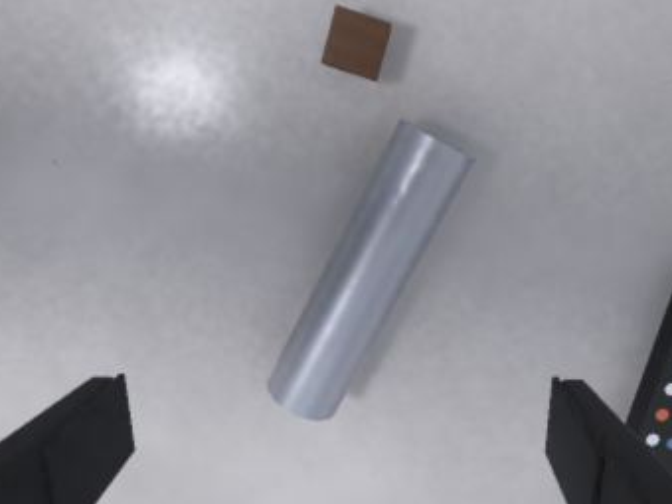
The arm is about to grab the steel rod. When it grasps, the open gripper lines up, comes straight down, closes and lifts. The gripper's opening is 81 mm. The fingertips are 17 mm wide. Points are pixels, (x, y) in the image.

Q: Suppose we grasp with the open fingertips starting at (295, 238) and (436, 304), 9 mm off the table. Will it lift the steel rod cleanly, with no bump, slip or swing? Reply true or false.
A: true
